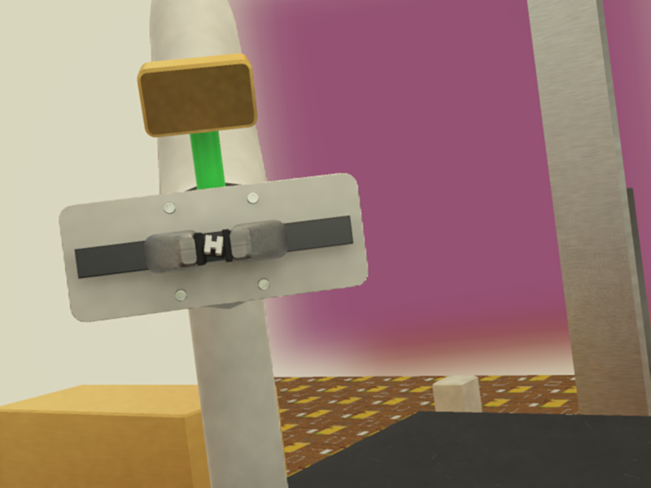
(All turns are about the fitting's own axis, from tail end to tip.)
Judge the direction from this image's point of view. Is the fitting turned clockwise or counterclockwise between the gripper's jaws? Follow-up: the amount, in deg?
Clockwise, 13°
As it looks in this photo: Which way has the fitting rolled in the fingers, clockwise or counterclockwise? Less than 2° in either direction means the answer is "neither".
Clockwise
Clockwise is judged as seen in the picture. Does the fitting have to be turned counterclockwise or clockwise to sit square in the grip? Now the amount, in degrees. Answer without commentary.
Counterclockwise, 13°
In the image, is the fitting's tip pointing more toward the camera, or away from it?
Toward
